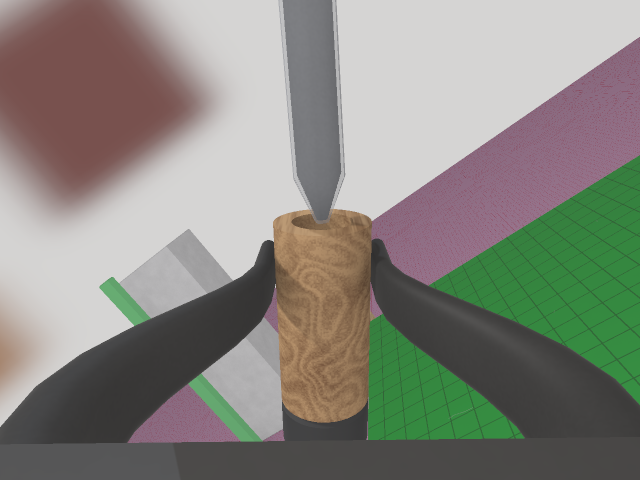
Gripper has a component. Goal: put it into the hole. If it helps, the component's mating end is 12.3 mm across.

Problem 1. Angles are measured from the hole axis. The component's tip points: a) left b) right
b
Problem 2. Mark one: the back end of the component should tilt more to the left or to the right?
right
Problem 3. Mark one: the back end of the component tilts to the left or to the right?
left
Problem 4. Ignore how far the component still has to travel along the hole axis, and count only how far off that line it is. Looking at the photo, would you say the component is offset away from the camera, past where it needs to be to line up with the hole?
No
